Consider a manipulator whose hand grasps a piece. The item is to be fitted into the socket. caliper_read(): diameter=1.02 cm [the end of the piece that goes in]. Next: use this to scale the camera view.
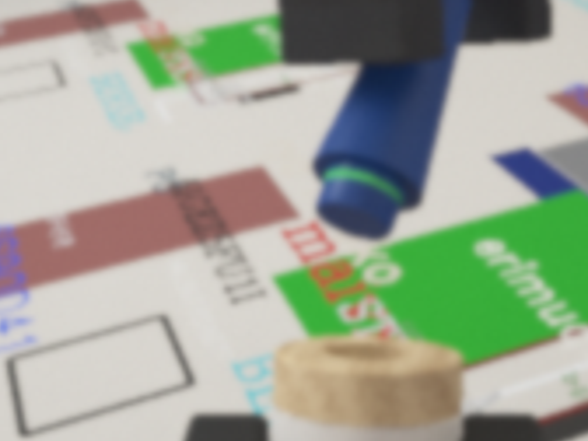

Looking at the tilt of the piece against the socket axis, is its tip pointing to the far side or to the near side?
near side
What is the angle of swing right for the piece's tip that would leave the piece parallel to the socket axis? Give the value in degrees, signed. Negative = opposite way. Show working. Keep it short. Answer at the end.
Tip at [352, 222]
20 mm back along its center line: [401, 88]
If it were straight, that would be at [358, 59]
The difference has a component of 44.5 px right
At about 7.91 px/mm, that's 44.5 / 7.91 = 5.6 mm
Its tail end leans asin(5.6 / 20) = 16° that way, so its tip points left
Answer: 16
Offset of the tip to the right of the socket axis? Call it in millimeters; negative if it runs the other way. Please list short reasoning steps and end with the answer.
Tip at [352, 222], socket at [369, 351]
Gap along the axis ≈ 16.2 mm
Pushed straight in, it lands at [347, 354]
Its miss has a component of 21.8 px left
Scale that way ≈ 8.08 px/mm
Offset = 21.8 / 8.08 = 2.7 mm
Answer: -2.7
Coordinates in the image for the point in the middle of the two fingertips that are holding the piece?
[430, 51]
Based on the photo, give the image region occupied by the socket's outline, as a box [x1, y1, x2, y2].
[322, 343, 415, 360]
